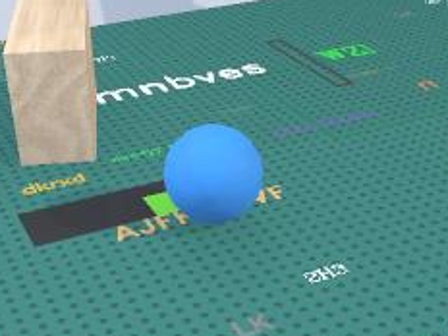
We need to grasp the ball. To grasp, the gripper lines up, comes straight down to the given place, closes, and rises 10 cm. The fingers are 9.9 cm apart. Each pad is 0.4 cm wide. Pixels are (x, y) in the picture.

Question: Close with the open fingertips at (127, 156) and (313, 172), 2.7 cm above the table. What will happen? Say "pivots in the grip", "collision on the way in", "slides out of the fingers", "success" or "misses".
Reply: success
